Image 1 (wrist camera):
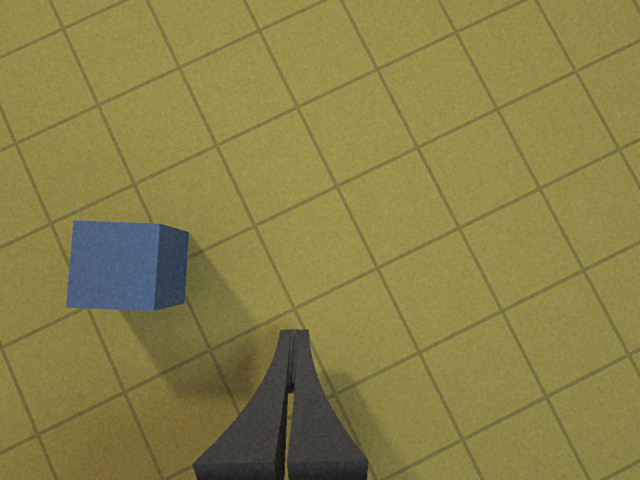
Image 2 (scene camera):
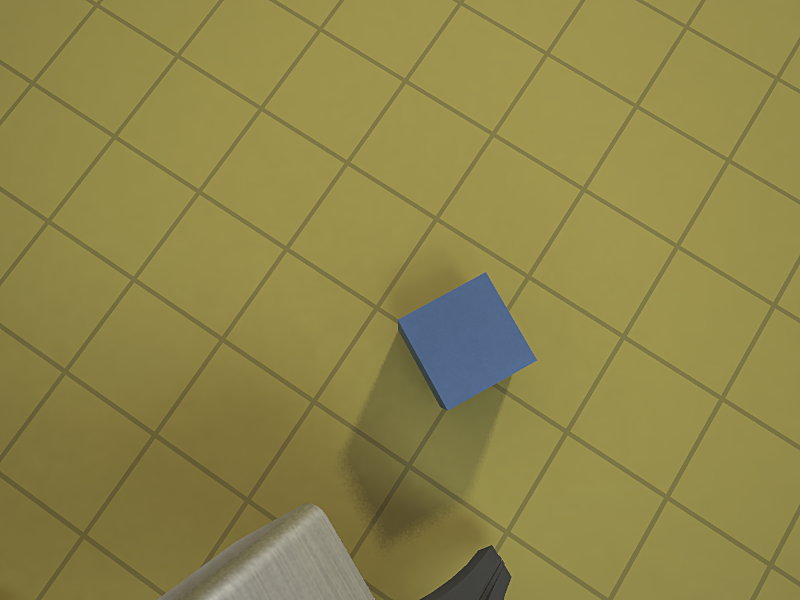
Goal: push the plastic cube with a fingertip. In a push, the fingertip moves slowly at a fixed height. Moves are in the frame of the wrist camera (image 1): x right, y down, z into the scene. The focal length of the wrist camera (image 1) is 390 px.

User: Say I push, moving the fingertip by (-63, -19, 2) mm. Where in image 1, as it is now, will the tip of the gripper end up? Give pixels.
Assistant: (127, 281)

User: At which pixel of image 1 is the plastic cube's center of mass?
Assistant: (134, 265)

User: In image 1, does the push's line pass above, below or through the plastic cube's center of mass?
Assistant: Below it

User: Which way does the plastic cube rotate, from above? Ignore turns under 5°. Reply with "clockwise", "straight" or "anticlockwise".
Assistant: clockwise
